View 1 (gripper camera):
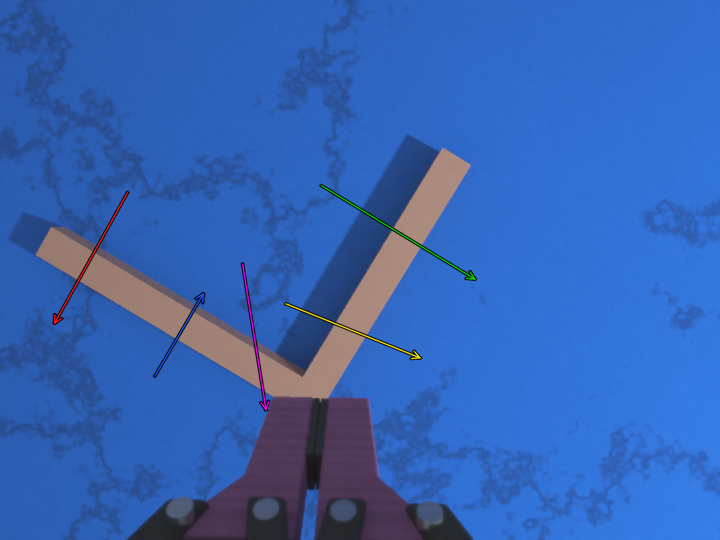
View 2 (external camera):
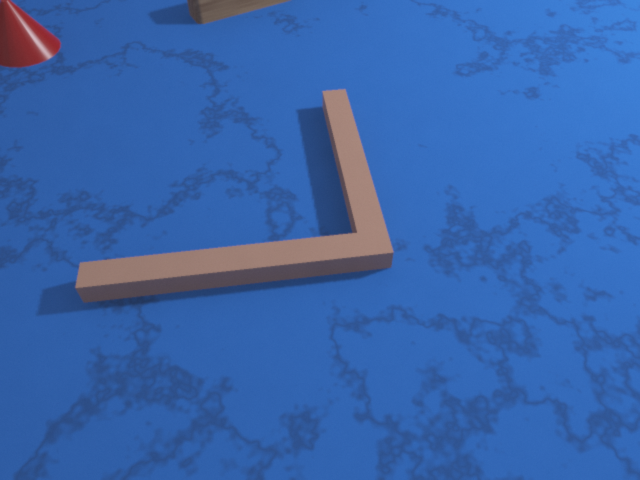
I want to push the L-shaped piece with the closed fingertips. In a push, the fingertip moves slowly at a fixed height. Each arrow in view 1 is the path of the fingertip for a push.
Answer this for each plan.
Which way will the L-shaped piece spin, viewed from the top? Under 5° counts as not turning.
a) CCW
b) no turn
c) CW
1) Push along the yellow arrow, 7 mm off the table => b
